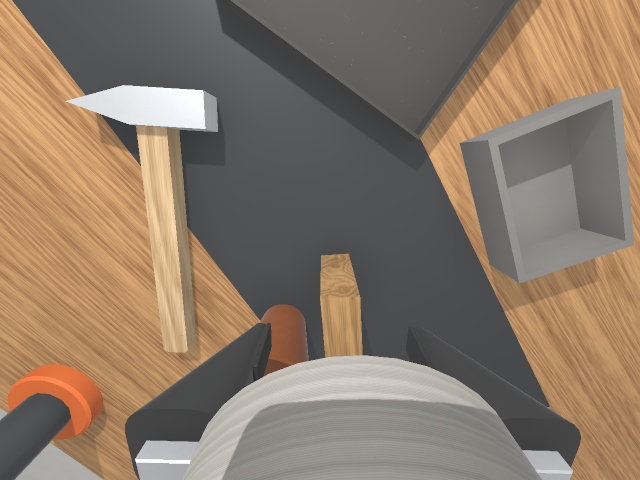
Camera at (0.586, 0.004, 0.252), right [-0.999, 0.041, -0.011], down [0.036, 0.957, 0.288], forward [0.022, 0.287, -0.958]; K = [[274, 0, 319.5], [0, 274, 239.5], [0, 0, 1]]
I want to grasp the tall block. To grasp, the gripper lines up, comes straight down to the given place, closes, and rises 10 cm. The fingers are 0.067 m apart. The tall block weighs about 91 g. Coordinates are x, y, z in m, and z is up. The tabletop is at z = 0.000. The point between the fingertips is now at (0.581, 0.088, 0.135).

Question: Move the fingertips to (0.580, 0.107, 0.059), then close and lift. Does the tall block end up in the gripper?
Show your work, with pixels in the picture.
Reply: Open fingertips: (293, 294) and (379, 296)
Their height above the table: 0.059 m
Way in: clear.
The fingers overlap it by 0.027 m from their tips.
Width at the pads: 0.028 m
Once gripped, the pads press on it head-on.
Weight: about 91 g
Center of mass: (339, 307), 0.020 m horizontally from the middle of where it's gripped
The pads can hold that.
Answer: Yes
